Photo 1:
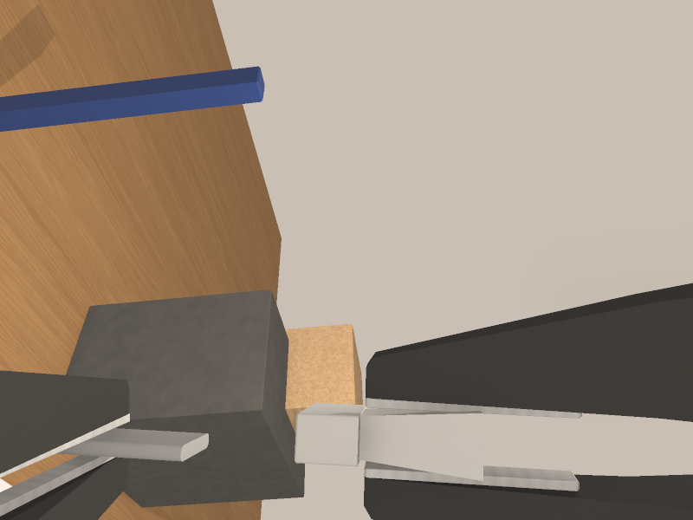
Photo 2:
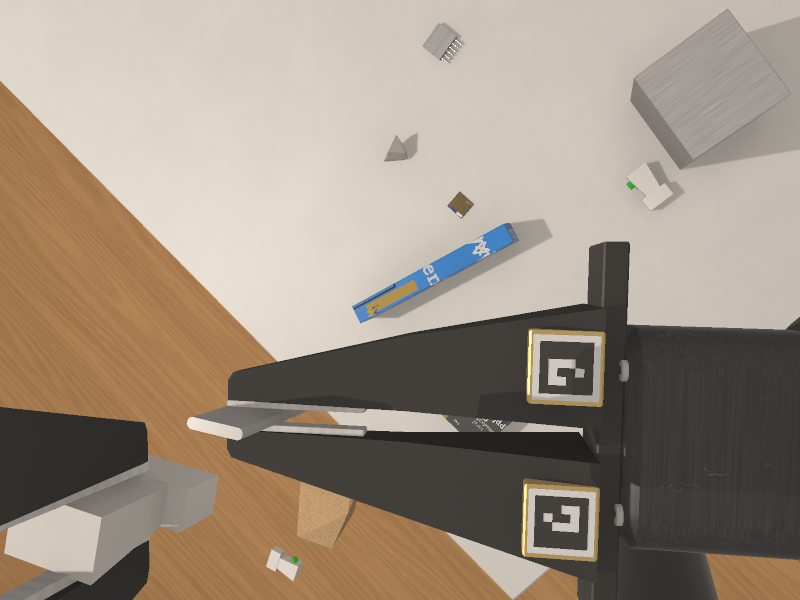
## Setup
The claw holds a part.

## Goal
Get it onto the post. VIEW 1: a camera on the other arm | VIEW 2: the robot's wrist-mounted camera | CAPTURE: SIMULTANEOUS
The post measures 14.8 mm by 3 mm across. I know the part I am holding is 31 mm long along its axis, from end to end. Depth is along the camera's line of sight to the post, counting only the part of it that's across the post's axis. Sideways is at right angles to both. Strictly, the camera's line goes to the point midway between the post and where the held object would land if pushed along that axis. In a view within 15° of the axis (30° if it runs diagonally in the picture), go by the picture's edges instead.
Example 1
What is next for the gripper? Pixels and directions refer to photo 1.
Shift the part 4.2 mm toward the bottom of the picture and 6.2 mm to the far side. Then guide it straight on.

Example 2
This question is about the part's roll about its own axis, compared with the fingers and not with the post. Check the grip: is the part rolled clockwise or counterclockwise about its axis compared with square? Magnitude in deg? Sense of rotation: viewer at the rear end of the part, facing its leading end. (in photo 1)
Clockwise, 12 degrees
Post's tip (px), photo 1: [195, 446]
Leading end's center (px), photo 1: [305, 429]
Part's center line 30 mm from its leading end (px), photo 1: [470, 438]
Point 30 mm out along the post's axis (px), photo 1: [346, 455]
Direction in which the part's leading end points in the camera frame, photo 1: [-0.99, -0.02, 0.10]
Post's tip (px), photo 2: [214, 428]
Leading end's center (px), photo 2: [173, 481]
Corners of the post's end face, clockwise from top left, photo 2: [188, 415], [243, 428], [241, 441], [186, 428]
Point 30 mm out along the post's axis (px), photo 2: [130, 458]
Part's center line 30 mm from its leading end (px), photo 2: [57, 533]
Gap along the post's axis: 22.8 mm
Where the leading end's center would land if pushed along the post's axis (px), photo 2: [231, 455]
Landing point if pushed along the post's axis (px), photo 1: [187, 423]
